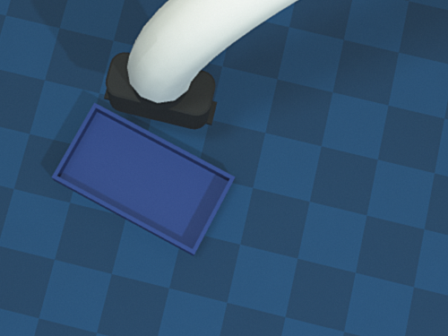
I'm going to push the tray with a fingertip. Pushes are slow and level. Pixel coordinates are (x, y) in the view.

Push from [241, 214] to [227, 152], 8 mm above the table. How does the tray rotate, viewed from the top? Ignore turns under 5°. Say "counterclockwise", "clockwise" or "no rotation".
counterclockwise
